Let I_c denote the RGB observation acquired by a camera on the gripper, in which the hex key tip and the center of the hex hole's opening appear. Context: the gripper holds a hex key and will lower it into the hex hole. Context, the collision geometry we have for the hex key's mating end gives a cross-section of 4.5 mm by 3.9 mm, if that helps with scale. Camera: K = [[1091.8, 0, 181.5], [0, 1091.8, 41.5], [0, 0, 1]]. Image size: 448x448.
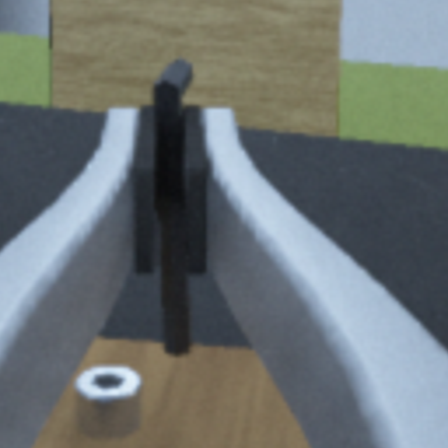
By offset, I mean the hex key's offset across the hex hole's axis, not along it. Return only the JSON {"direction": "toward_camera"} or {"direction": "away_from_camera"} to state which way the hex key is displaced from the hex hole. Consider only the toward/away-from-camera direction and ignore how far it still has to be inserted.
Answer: {"direction": "away_from_camera"}
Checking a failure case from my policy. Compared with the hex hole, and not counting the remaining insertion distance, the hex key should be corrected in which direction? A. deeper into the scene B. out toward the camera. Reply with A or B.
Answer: B
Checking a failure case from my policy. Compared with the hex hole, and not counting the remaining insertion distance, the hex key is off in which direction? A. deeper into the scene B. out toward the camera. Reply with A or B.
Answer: A
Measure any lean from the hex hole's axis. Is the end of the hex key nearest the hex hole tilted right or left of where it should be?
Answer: right
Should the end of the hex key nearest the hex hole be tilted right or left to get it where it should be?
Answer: left
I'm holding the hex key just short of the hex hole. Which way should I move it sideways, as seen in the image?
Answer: Left.
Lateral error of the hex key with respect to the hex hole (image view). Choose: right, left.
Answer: Right
